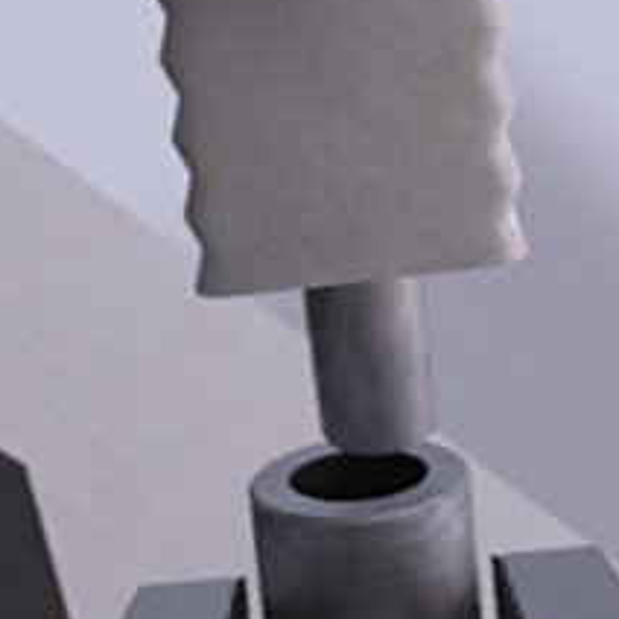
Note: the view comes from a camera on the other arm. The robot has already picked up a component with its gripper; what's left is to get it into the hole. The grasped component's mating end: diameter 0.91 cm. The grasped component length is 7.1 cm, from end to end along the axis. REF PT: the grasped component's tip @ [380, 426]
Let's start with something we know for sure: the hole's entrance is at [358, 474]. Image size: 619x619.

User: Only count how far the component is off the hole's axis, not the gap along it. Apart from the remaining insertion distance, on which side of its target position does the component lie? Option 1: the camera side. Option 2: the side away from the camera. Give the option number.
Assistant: 2
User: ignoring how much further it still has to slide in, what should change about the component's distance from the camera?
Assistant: make it closer
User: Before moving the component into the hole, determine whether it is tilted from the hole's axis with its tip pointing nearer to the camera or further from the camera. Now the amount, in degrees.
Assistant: Further, 8°
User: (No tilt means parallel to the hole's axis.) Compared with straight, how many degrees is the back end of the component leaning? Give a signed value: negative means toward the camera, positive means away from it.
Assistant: -8°
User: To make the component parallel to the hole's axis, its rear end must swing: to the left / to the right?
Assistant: Right
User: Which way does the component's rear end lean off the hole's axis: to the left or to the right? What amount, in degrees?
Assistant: Left, 2°
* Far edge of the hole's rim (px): [356, 450]
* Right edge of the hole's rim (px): [425, 468]
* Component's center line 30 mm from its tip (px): [334, 50]
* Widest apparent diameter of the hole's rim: 135 px
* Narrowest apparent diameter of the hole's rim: 50 px
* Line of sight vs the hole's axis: 69°
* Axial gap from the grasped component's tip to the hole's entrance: 3.3 mm
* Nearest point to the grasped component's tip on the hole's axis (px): [354, 433]
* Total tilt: 9°
